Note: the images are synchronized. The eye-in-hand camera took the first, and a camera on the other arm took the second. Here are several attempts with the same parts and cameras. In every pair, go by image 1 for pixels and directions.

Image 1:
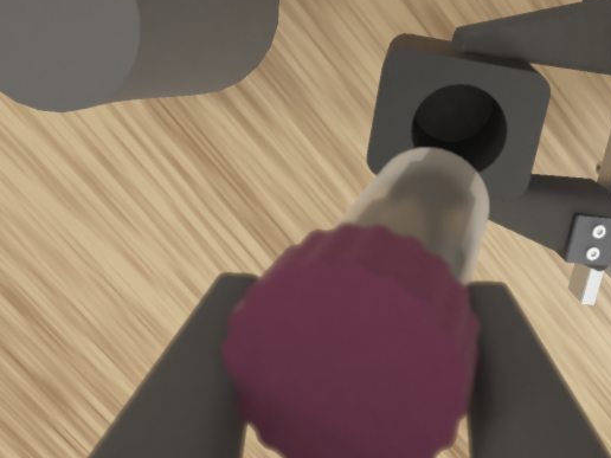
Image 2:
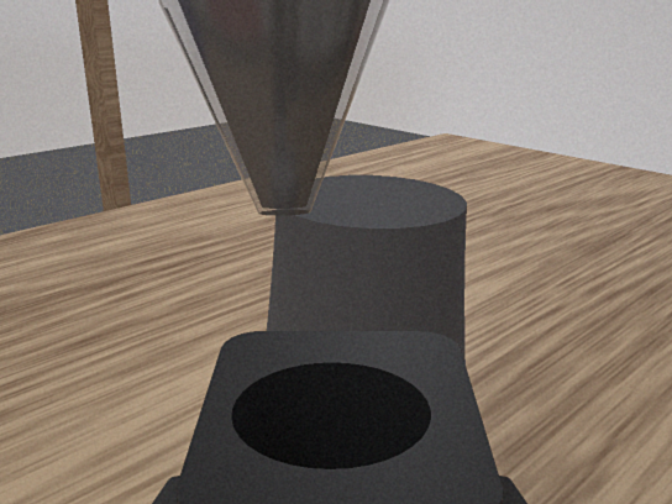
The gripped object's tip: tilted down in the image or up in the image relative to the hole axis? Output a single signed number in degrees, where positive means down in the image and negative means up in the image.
1
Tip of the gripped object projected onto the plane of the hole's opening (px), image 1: (441, 148)
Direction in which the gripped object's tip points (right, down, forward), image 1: [0.23, -0.27, 0.93]

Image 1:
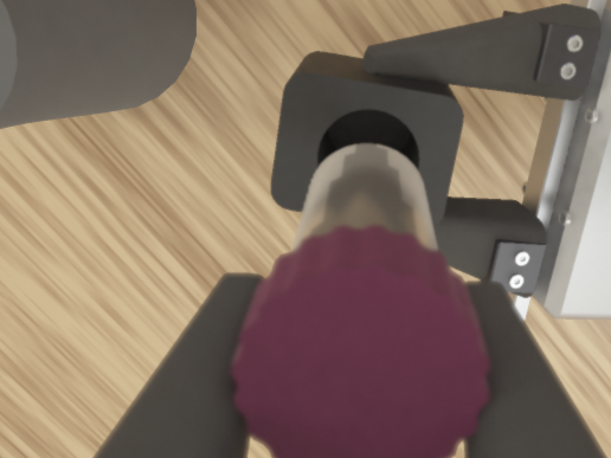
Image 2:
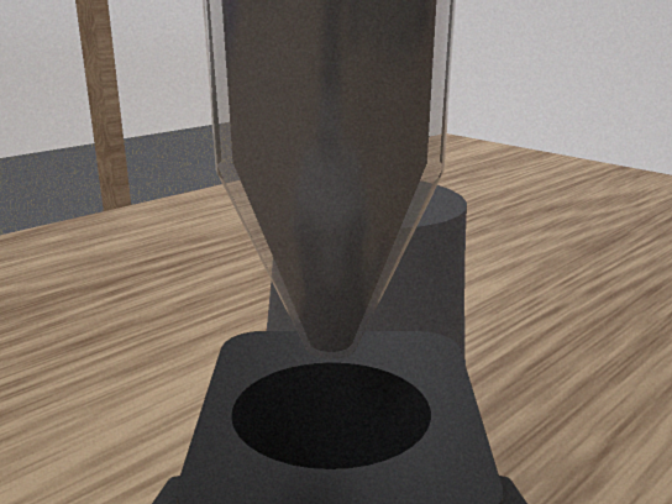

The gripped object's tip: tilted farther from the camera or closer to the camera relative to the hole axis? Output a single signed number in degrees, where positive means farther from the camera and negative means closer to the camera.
0
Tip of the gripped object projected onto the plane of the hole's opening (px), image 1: (368, 159)
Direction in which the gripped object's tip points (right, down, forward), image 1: [-0.01, -0.29, 0.96]

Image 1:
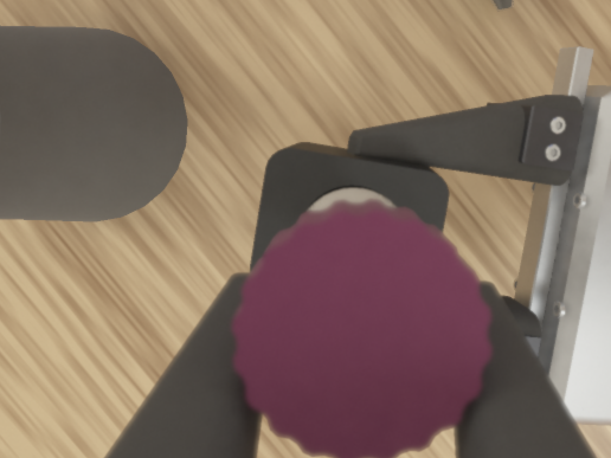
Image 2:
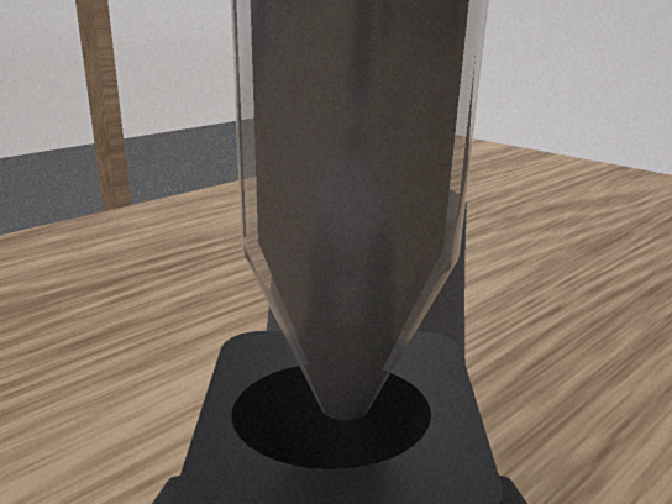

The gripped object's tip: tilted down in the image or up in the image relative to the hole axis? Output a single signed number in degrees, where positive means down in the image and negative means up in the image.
1
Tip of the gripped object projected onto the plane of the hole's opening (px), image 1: (351, 230)
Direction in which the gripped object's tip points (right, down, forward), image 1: [-0.05, -0.06, 1.00]

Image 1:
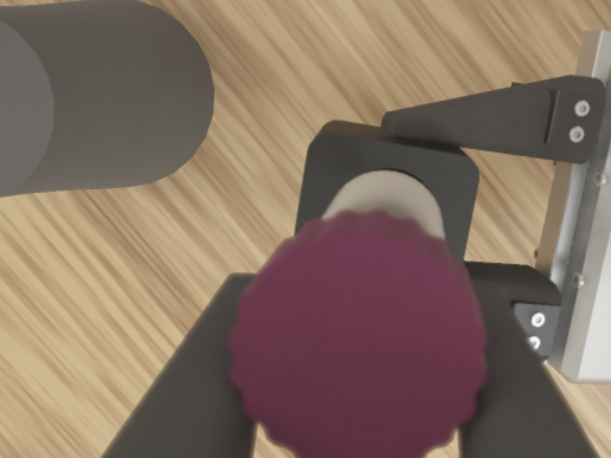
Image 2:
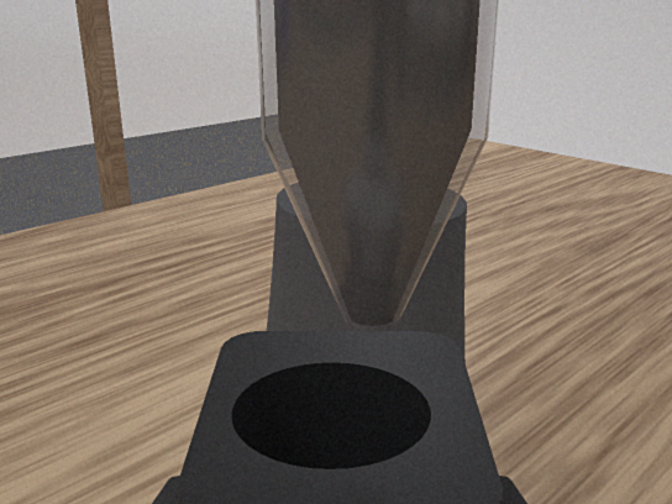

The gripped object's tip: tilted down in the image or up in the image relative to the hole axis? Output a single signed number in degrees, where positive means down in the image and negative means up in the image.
0
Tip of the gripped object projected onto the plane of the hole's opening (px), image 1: (387, 197)
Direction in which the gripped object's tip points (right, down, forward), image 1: [0.06, -0.15, 0.99]

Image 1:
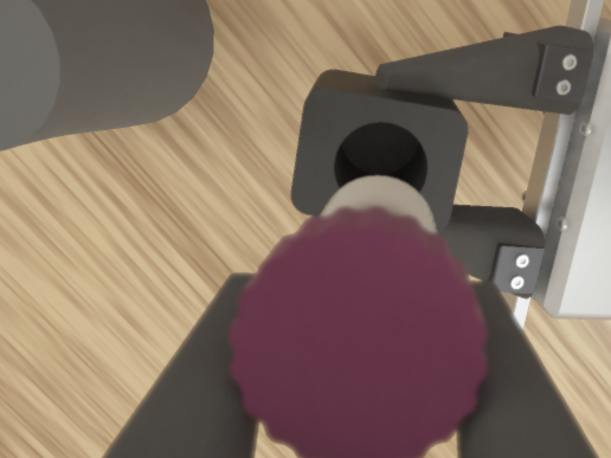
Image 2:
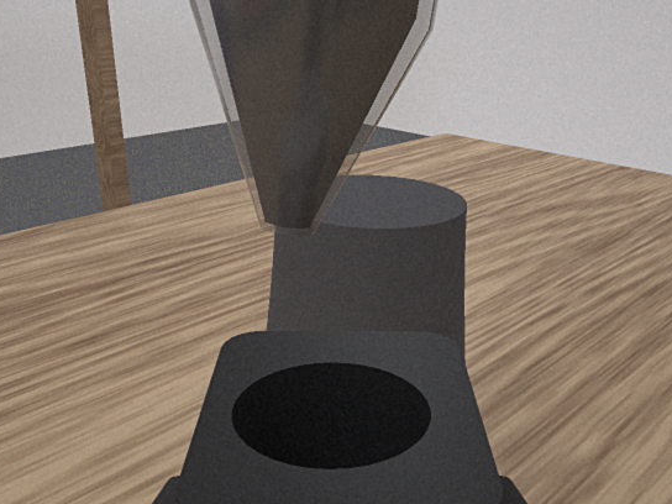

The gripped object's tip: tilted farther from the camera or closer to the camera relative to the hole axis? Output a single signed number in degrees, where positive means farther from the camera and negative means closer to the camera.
8
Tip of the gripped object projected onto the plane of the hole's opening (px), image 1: (379, 185)
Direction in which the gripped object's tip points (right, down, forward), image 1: [0.03, -0.12, 0.99]

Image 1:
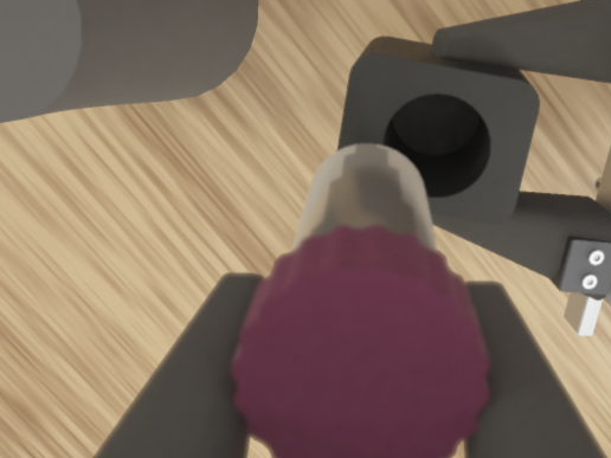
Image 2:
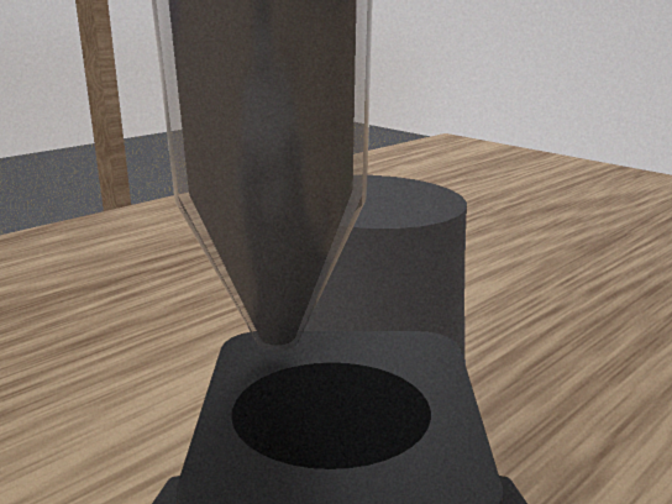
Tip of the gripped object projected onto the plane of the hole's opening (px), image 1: (368, 166)
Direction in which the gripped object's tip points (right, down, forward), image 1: [-0.01, -0.29, 0.96]
